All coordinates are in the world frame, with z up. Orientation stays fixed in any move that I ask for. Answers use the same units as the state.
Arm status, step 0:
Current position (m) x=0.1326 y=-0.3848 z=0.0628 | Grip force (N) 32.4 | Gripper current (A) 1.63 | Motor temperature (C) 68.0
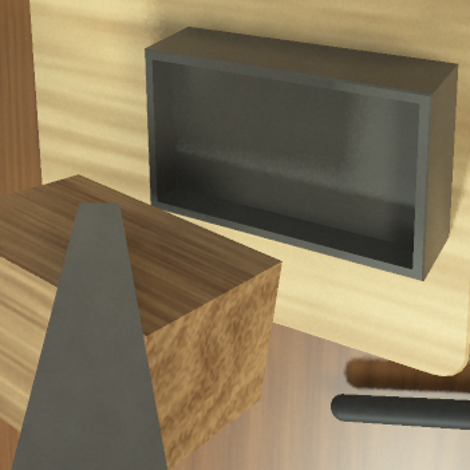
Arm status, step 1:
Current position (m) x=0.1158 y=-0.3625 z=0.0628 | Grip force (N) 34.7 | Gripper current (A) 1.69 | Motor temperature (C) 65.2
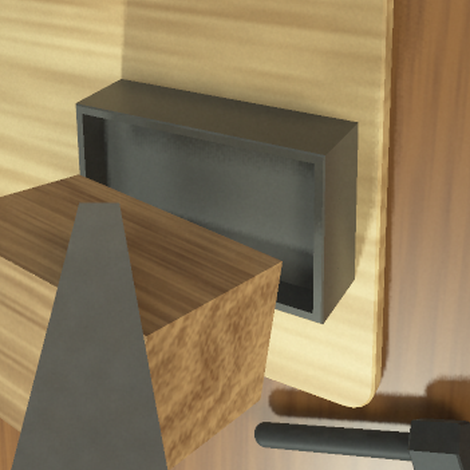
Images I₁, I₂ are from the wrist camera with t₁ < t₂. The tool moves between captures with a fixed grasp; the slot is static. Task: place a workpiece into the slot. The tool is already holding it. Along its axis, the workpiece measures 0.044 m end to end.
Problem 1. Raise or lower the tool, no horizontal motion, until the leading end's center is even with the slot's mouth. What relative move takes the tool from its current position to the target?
x=0.0000 y=0.0000 z=-0.0178
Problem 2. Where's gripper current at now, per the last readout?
1.69 A
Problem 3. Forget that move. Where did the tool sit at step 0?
x=0.1326 y=-0.3848 z=0.0628
